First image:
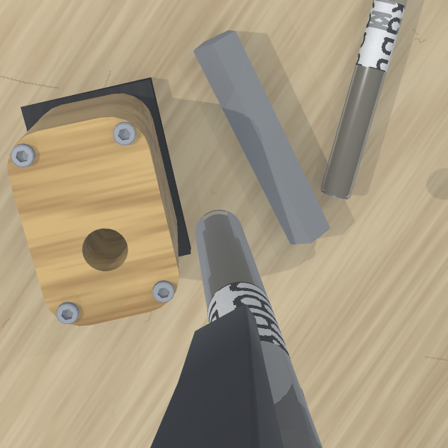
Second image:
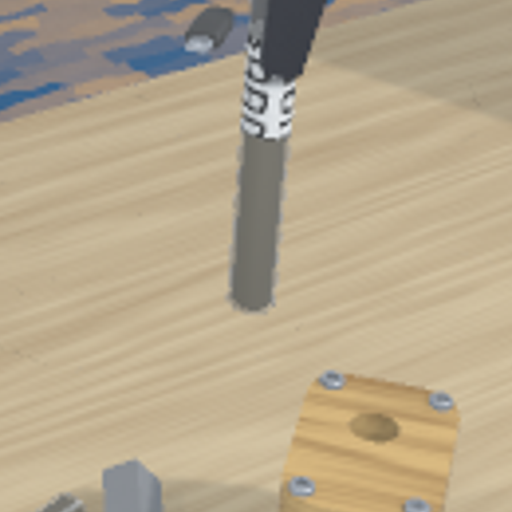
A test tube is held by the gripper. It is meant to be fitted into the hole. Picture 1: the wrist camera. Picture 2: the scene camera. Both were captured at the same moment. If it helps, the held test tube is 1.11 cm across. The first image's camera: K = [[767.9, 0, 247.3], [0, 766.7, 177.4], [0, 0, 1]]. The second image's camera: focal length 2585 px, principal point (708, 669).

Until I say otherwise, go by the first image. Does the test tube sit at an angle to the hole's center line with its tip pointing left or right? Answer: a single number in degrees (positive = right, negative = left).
-1

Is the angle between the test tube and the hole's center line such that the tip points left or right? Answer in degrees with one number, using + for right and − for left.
-1

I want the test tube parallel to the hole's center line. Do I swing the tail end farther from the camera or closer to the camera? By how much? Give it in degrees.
0°

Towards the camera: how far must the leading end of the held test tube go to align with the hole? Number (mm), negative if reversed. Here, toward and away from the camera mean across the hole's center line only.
-18.0

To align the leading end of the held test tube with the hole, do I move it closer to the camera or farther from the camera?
farther
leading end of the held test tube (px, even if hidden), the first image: (218, 231)
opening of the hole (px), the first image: (105, 249)
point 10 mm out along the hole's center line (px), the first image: (102, 262)
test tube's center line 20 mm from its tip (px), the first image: (226, 260)
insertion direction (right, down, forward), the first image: [-0.10, -0.24, 0.97]
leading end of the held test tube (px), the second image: (250, 303)
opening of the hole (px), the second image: (374, 427)
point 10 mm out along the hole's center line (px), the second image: (379, 394)
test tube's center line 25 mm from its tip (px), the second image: (258, 211)
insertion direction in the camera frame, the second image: [-0.20, 0.76, 0.62]
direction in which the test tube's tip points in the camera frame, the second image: [-0.18, 0.76, 0.62]
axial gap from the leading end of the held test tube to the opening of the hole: 34.6 mm
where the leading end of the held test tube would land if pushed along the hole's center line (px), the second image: (237, 423)
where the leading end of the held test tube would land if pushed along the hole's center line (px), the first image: (210, 192)

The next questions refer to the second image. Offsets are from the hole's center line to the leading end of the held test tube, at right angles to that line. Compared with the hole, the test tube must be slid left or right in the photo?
Right

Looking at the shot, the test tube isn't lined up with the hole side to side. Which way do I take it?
Right
